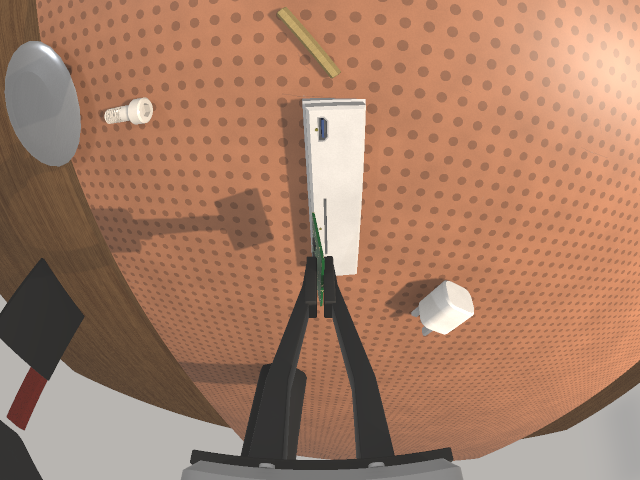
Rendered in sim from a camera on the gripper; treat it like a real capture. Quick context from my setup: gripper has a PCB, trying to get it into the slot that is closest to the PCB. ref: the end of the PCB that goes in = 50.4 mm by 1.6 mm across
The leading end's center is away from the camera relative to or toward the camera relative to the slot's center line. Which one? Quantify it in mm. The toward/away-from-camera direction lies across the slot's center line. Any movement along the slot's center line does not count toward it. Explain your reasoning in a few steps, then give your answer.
Leading end at (313, 239), slot at (325, 228)
Gap along the axis ≈ 17.6 mm
Pushed straight in, it lands at (311, 223)
Its miss has a component of 6.6 px toward the camera
Scale that way ≈ 1.11 px/mm
Offset = 6.6 / 1.11 = 5.9 mm
Answer: Toward, 5.9 mm
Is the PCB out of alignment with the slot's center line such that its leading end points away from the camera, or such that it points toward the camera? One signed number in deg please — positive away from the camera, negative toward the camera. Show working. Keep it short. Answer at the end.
If it were straight, the PCB would be seen about 40° from end-on
It's seen about 50° from end-on
Its back end leans 50 - 40 = 10° away from the camera, so its leading end points toward the camera
Answer: -10
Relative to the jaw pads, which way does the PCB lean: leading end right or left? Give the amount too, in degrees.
Left, 9 degrees
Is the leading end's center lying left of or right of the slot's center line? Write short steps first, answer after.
Leading end at (313, 239), slot at (325, 228)
Gap along the axis ≈ 17.6 mm
Pushed straight in, it lands at (311, 223)
Its miss has a component of 13.2 px left
Scale that way ≈ 1.41 px/mm
Offset = 13.2 / 1.41 = 9.4 mm
Answer: Left
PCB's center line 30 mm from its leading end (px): (320, 277)
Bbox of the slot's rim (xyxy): [323, 198, 327, 254]
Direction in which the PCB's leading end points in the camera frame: [-0.15, -0.75, 0.65]
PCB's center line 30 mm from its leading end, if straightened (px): (316, 272)
